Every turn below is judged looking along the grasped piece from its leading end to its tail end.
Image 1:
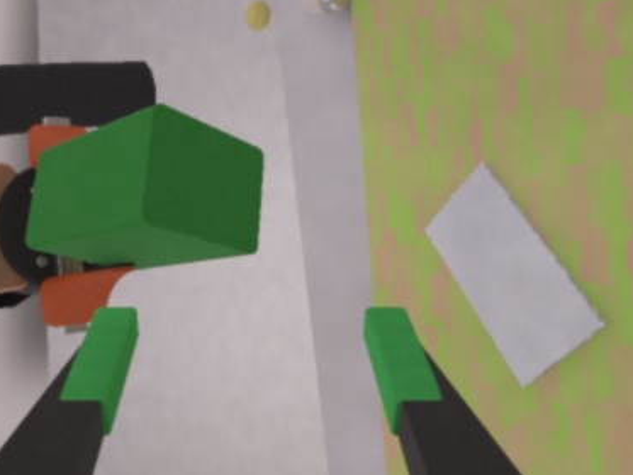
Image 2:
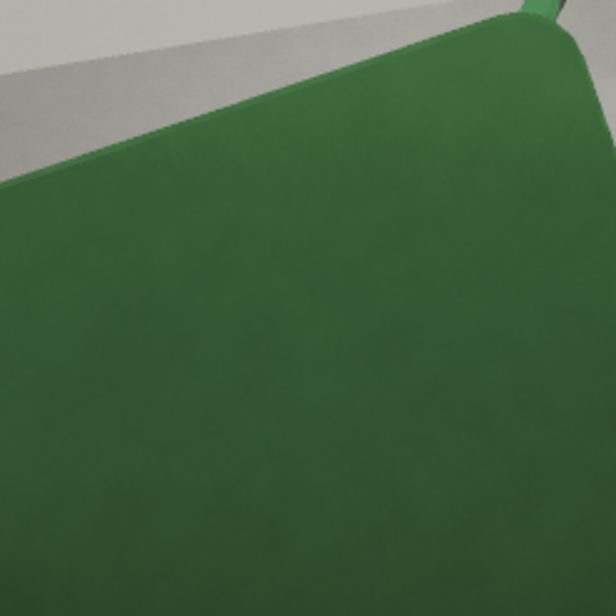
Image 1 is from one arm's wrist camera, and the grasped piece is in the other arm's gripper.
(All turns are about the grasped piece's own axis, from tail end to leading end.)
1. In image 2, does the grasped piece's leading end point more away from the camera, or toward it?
away
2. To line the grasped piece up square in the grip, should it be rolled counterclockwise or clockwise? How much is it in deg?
14.7° counterclockwise
